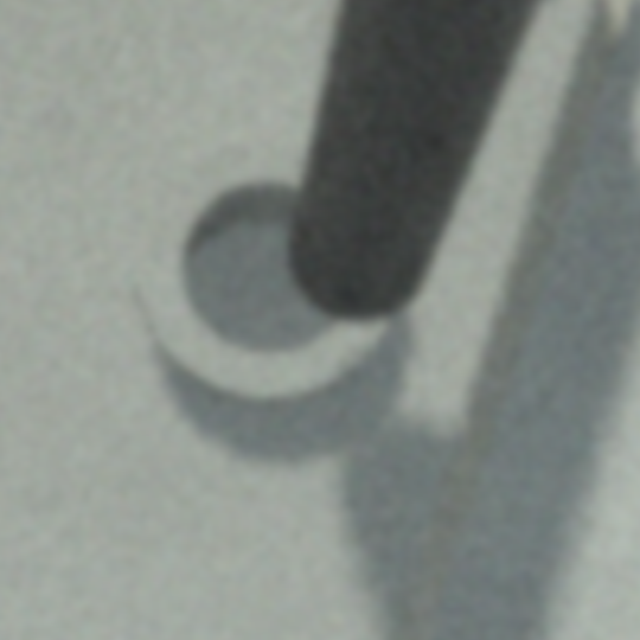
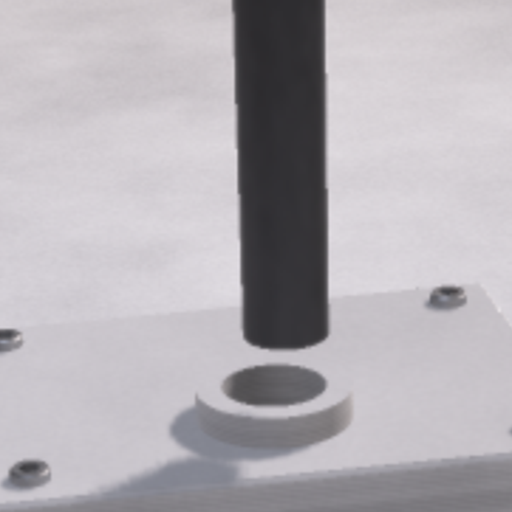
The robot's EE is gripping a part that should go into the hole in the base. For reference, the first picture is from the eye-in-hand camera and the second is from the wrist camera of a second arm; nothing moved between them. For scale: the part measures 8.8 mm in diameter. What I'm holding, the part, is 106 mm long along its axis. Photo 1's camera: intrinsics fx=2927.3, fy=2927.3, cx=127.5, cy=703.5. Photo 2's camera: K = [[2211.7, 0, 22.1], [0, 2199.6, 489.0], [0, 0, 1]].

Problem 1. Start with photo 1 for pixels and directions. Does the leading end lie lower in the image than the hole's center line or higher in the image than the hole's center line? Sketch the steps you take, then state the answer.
Leading end at [359, 252], hole at [269, 267]
Gap along the axis ≈ 7.9 mm
Pushed straight in, it lands at [349, 284]
Its miss has a component of 17.8 px down in the image
Scale that way ≈ 15.53 px/mm
Offset = 17.8 / 15.53 = 1.1 mm
Final answer: lower
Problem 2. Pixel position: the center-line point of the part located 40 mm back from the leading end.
[426, 34]
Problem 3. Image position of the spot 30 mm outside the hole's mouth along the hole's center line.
[296, 125]
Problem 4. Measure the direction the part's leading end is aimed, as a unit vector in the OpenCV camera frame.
[0.00, 0.10, 0.99]
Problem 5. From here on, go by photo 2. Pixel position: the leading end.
[285, 333]
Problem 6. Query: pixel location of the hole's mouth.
[273, 385]
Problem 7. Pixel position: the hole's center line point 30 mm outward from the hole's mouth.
[267, 111]
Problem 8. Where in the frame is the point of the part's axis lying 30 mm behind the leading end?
[279, 46]
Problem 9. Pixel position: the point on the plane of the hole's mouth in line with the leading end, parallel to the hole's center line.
[287, 404]
